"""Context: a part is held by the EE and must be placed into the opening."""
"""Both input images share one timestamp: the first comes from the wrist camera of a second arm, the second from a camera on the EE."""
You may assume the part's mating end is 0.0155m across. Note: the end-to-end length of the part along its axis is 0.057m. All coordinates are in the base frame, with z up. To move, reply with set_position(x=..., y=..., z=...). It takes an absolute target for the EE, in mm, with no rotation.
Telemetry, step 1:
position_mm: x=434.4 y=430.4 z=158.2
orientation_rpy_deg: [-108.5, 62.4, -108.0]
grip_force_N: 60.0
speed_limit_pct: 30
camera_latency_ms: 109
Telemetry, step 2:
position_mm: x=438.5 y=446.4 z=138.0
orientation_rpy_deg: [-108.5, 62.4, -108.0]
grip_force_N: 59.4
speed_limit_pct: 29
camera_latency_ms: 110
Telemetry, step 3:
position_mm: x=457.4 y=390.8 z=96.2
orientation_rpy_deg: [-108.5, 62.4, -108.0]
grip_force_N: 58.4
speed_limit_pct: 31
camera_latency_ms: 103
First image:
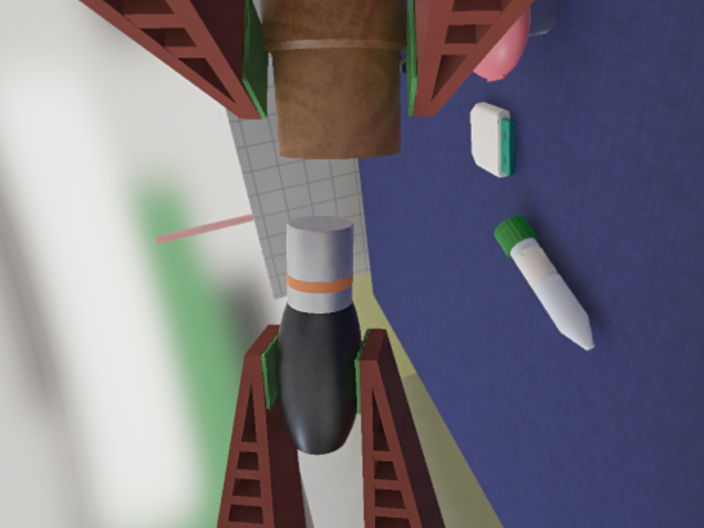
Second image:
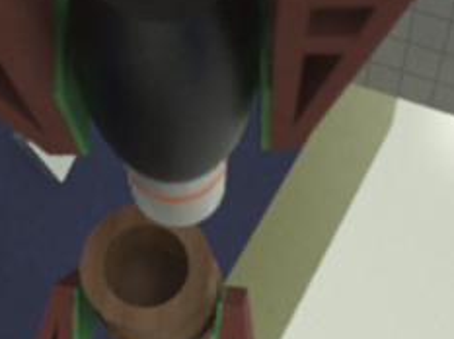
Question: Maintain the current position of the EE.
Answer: set_position(x=457.4, y=390.8, z=96.2)
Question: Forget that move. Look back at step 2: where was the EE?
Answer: x=438.5 y=446.4 z=138.0
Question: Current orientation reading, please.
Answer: [-108.5, 62.4, -108.0]
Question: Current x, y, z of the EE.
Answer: x=457.4 y=390.8 z=96.2
